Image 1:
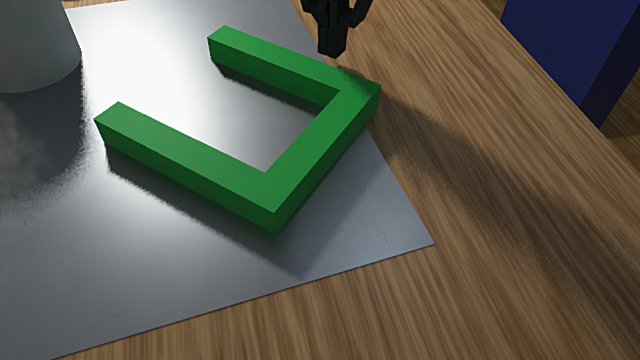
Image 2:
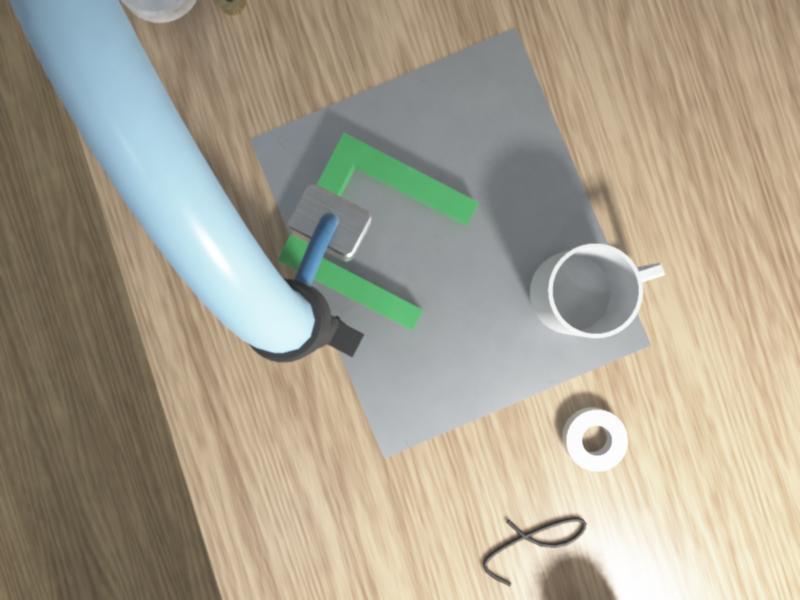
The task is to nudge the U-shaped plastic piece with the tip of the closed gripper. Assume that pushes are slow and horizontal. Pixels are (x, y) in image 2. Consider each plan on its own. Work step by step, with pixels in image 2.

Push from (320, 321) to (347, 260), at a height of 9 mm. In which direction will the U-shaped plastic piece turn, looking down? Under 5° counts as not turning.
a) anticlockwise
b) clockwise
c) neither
Center of mass: (364, 225)
Looking along the push, its line passes 2 mm left of the center of mass.
That leaves almost no lever to turn it.
Answer: c

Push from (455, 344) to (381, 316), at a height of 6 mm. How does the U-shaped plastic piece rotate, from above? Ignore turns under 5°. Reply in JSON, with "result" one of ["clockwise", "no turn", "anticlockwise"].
Center of mass: (364, 225)
Looking along the push, its line passes 83 mm left of the center of mass.
Pushing on the left turns it clockwise.
Answer: {"result": "clockwise"}

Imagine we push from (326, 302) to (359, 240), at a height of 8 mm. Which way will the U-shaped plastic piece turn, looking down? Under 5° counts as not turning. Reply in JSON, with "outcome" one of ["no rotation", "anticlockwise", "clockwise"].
Center of mass: (364, 225)
Looking along the push, its line passes 2 mm right of the center of mass.
That leaves almost no lever to turn it.
Answer: {"outcome": "no rotation"}
